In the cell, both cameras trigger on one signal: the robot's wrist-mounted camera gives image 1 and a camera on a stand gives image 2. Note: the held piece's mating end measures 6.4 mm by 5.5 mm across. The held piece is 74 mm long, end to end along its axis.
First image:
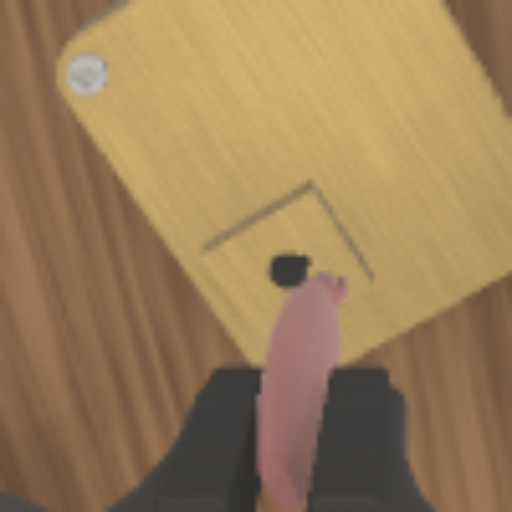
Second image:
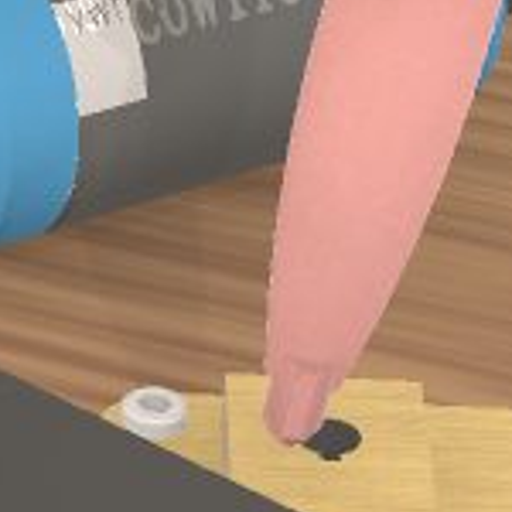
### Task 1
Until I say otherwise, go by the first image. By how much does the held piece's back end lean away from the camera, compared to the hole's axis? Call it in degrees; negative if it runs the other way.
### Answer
-8
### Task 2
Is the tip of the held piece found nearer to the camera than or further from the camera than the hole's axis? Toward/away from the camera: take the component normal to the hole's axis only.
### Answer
Further
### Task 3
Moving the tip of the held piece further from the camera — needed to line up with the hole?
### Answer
No
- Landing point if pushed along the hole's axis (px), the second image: (284, 459)
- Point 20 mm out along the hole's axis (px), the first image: (285, 325)
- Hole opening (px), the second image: (328, 436)
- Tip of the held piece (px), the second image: (287, 430)
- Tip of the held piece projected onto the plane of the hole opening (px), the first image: (325, 278)
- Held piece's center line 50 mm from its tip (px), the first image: (298, 401)
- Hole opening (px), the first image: (287, 271)
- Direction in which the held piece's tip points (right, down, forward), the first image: [0.00, -0.35, 0.94]
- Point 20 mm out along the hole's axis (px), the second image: (349, 245)
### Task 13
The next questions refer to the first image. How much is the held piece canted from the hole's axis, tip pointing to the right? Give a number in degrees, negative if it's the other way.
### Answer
+4
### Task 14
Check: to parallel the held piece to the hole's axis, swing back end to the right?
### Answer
Yes
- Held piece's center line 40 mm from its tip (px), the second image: (402, 35)
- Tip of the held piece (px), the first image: (325, 287)
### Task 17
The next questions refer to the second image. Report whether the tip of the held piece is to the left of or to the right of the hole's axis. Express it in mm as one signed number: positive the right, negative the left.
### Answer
-4
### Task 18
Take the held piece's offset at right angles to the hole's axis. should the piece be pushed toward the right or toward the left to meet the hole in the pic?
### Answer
toward the right
